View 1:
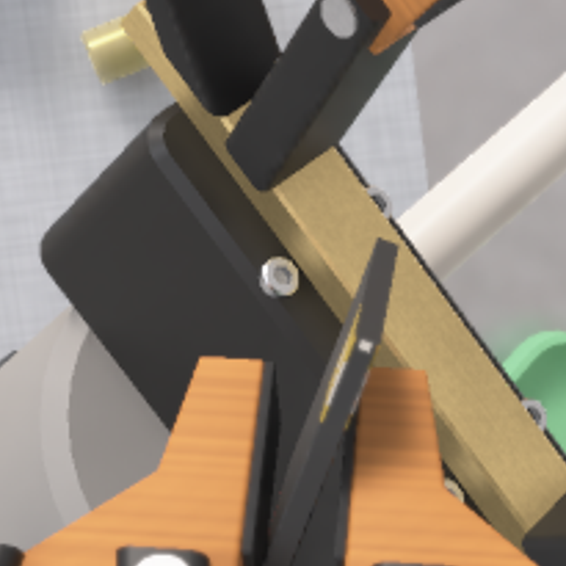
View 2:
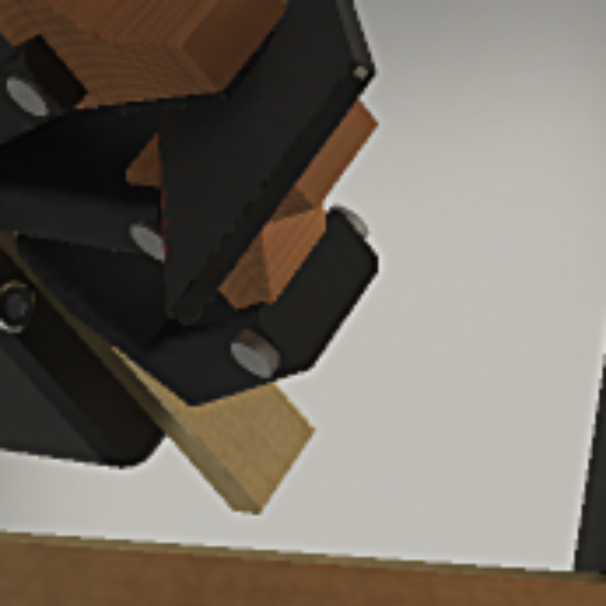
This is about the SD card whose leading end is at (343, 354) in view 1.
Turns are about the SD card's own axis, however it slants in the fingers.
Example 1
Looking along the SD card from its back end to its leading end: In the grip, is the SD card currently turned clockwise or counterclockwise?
Clockwise
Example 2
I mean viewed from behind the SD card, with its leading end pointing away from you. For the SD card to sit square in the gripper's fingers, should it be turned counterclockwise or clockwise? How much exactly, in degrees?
Counterclockwise, 18 deg
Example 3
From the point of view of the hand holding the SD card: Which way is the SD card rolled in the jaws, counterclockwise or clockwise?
Clockwise
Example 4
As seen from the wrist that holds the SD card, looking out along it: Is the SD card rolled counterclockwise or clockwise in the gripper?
Clockwise
